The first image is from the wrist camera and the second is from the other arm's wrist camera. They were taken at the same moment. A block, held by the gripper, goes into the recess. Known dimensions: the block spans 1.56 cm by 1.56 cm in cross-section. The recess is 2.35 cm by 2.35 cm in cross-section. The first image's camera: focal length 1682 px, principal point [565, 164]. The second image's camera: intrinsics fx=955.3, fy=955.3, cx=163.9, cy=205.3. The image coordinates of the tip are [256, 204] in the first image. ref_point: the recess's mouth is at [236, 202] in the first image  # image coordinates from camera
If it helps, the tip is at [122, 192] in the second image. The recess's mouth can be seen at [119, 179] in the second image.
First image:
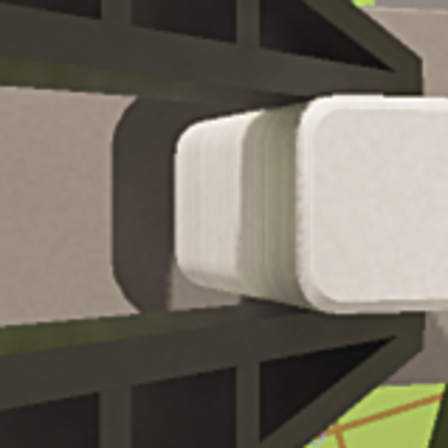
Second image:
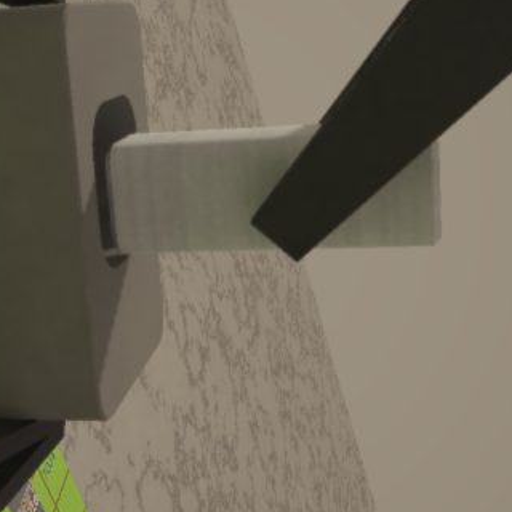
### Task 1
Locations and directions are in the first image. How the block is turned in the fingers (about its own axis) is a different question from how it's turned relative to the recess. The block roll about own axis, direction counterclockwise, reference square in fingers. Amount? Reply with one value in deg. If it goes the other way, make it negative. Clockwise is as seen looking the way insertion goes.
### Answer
0.0

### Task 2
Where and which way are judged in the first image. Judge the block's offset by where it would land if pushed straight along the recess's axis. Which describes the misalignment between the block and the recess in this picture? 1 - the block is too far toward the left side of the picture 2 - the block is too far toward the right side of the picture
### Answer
2

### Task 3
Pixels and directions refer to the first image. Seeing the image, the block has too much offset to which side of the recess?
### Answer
The right

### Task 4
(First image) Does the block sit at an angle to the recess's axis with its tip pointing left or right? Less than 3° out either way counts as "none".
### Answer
none

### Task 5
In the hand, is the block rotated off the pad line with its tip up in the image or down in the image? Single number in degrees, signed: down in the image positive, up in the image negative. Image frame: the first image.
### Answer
-0.1
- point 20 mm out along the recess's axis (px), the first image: [293, 202]
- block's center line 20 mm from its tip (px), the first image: [314, 204]
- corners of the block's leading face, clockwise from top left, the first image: [184, 131], [326, 133], [326, 273], [184, 277]
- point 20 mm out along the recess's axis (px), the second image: [257, 174]
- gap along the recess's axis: 0 mm
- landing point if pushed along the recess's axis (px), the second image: [120, 192]
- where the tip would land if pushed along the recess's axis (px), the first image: [256, 204]
